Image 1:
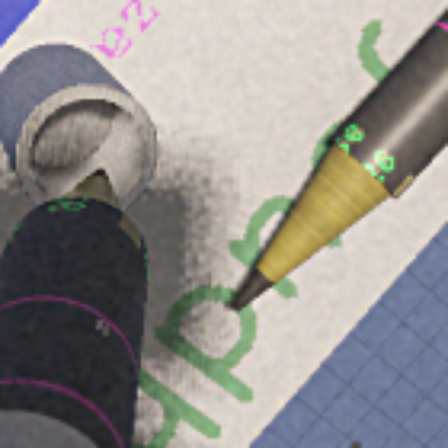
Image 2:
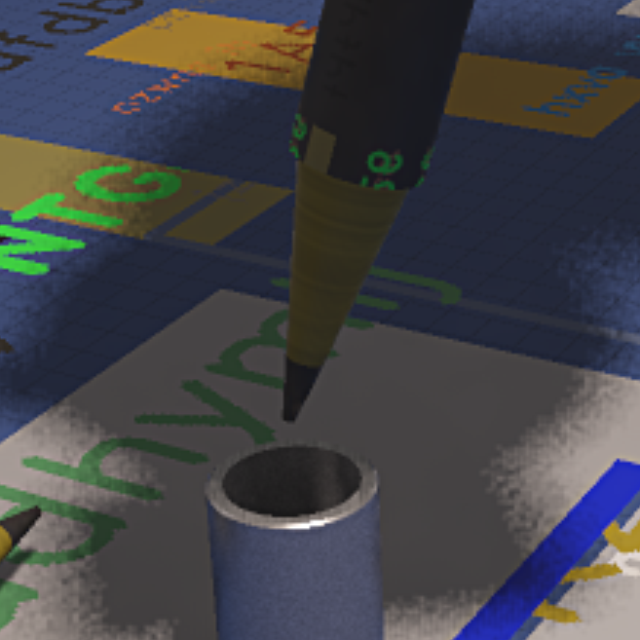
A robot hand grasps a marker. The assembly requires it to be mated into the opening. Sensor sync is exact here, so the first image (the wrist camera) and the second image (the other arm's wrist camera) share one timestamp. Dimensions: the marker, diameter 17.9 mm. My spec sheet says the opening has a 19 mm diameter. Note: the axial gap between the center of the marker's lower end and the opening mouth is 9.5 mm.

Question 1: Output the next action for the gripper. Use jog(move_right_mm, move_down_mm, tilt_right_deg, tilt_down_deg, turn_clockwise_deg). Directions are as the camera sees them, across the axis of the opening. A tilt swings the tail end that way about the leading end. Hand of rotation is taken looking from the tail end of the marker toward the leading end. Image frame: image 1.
jog(0.1, 0.0, 16, 1, 0)
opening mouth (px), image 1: (88, 155)
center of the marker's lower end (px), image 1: (100, 173)
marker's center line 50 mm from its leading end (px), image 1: (66, 305)
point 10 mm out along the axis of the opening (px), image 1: (101, 174)
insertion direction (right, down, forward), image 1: [-0.28, -0.27, 0.92]
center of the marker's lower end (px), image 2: (288, 419)
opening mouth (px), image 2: (291, 480)
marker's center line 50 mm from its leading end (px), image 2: (381, 69)
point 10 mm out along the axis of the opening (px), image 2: (288, 416)
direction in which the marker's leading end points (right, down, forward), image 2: [-0.25, 0.88, 0.40]
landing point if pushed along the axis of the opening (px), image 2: (292, 480)
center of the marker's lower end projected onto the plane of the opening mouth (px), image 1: (88, 155)

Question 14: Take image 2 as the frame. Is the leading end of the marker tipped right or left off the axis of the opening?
left

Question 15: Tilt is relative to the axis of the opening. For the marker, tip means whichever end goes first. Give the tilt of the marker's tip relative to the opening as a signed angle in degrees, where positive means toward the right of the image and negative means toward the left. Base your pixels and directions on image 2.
-16°
